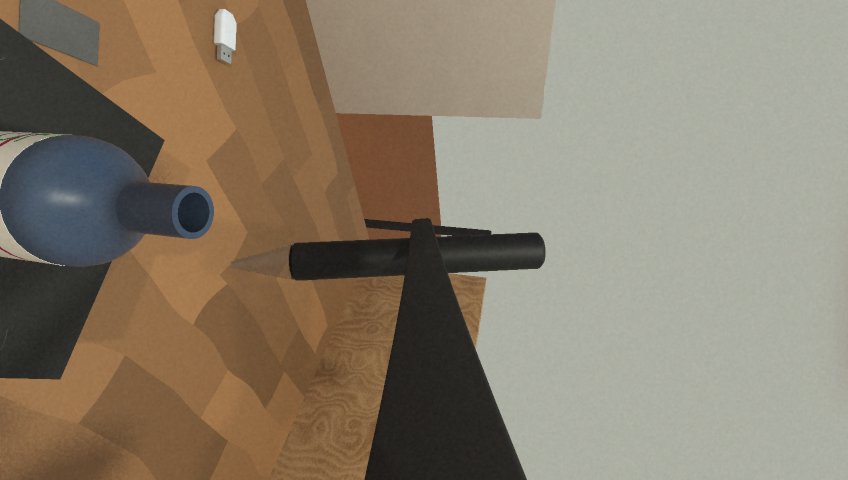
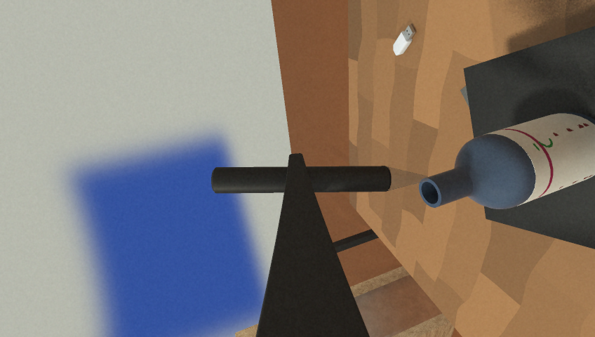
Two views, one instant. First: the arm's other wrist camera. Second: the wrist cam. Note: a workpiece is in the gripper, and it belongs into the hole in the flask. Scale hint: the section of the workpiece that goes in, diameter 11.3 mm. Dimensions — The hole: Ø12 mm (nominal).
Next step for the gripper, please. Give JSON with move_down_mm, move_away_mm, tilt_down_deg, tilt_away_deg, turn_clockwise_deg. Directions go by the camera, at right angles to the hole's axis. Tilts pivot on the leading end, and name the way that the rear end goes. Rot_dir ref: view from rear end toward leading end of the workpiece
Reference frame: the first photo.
{"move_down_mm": -14.5, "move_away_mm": -8.2, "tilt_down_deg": 9, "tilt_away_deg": -17, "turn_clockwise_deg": 0}
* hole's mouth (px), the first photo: (194, 212)
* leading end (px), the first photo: (231, 264)
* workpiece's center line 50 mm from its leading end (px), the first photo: (392, 257)
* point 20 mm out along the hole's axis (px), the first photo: (252, 218)
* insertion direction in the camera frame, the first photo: [-0.97, -0.10, 0.22]
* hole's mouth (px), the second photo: (429, 192)
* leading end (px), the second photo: (427, 178)
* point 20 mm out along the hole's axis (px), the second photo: (396, 204)
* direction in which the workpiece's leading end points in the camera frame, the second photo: [1.00, -0.01, 0.03]
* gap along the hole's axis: 9 mm
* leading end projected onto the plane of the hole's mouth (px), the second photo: (442, 173)
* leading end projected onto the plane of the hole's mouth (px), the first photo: (207, 261)
